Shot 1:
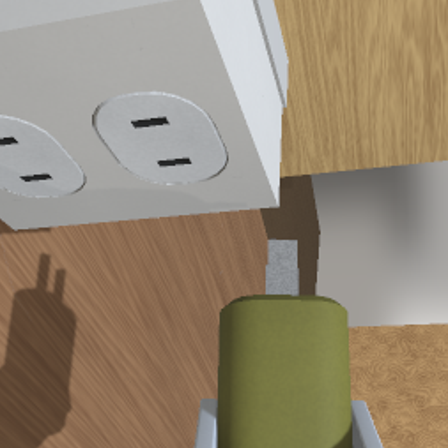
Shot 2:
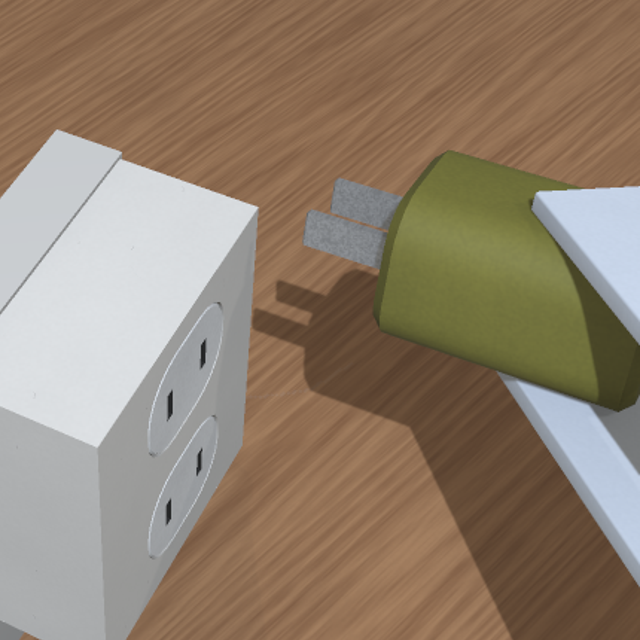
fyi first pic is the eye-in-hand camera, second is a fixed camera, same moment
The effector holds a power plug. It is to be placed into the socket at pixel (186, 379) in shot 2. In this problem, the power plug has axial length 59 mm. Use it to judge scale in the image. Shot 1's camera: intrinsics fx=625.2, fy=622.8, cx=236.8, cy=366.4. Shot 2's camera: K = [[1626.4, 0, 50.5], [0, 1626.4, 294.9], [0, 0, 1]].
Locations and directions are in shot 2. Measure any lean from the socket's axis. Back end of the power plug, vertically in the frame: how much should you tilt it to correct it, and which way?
2°, down
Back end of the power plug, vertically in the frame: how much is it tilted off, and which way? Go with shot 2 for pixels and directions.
2°, up
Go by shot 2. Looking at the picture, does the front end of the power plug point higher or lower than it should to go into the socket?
lower
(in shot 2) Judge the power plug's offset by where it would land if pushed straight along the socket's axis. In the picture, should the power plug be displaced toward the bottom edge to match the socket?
Yes
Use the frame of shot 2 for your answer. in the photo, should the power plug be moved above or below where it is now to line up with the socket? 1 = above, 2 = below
2
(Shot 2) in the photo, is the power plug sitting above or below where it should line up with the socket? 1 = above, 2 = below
1
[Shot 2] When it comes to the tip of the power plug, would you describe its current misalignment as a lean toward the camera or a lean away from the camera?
Away
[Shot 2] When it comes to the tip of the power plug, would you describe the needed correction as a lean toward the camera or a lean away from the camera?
Toward
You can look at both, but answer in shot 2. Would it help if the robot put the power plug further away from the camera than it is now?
No
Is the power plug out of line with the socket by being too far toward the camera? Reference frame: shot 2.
No
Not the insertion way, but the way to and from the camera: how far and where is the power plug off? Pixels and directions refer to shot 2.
6.7 mm too far from the camera
